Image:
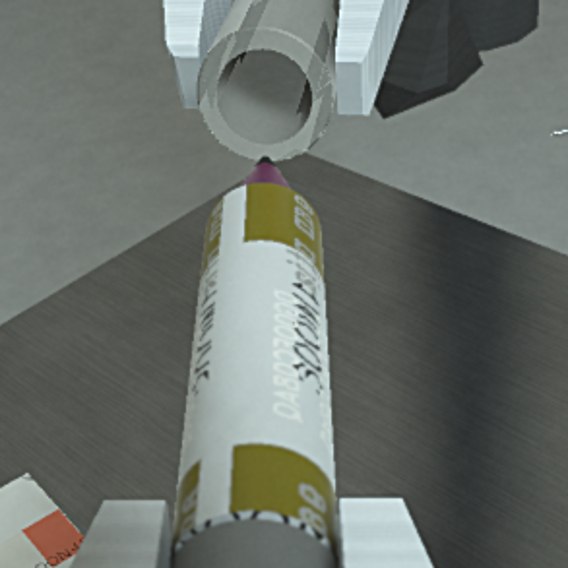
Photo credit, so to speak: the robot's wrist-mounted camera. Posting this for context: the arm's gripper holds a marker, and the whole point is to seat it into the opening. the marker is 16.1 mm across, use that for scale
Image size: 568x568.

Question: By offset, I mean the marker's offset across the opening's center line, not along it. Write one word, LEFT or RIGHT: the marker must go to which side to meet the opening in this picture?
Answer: LEFT

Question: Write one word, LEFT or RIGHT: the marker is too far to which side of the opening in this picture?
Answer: RIGHT

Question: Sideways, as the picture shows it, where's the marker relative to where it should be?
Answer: Too far right

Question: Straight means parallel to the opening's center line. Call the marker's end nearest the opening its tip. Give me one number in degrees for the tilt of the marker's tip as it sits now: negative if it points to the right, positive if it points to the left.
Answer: +7°

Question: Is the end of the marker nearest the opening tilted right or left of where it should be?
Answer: left

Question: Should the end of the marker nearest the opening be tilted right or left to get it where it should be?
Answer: right

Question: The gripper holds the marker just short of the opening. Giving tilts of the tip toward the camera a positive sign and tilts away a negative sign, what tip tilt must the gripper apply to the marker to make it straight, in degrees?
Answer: +3°

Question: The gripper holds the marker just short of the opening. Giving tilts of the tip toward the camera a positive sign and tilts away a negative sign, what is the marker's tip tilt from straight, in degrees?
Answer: -3°

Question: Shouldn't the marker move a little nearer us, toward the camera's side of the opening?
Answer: No

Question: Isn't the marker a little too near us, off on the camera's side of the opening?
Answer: Yes
